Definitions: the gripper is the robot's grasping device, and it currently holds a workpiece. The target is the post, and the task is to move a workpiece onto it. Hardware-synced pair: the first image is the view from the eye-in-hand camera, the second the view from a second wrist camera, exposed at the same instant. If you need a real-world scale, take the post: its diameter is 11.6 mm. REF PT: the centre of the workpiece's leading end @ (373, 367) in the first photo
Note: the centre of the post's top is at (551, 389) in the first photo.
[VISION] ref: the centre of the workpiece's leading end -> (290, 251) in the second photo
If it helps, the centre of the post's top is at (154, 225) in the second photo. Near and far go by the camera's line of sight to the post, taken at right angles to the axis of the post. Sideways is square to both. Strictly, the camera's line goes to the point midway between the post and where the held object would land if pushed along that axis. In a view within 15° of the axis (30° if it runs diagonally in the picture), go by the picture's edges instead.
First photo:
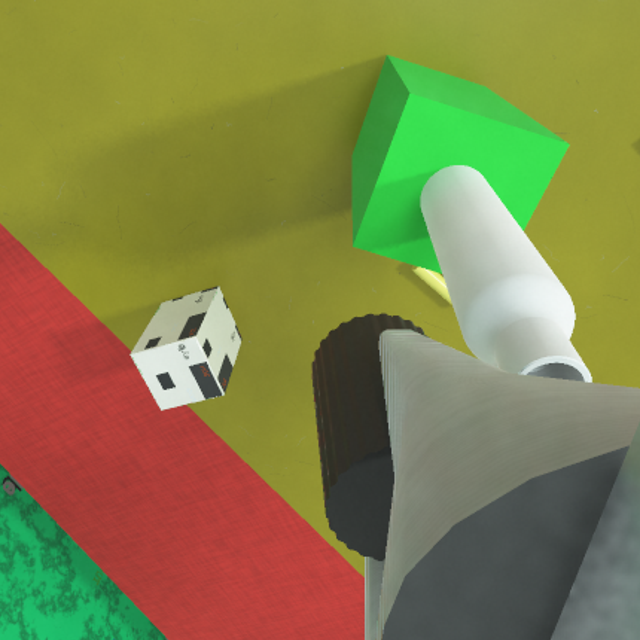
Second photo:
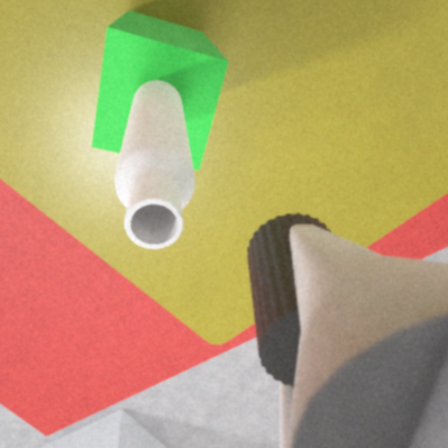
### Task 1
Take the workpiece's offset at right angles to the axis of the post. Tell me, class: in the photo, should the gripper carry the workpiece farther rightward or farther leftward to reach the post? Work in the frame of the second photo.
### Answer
It should carry it farther leftward.

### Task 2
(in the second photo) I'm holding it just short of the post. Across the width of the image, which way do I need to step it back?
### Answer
To the left.

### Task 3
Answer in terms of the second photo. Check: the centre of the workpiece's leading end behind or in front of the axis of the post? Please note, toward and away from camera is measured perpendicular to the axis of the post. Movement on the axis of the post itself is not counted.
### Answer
Behind

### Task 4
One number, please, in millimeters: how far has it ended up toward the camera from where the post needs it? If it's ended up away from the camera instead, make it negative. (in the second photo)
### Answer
-11 mm

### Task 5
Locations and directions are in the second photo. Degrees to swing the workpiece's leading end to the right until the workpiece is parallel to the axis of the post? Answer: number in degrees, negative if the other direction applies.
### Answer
-6
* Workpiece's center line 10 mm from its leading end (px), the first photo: (384, 410)
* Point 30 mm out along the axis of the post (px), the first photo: (632, 549)
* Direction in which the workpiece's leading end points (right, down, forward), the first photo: [0.00, -0.51, 0.86]
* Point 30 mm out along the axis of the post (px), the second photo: (150, 331)
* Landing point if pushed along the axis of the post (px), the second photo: (284, 238)
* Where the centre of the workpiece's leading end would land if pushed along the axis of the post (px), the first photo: (372, 349)

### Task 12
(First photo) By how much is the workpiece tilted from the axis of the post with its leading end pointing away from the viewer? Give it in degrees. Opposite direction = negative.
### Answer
-3

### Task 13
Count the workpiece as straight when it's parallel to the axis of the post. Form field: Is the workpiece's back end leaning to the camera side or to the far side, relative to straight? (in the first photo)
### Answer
The back end leans 3° to the far side.
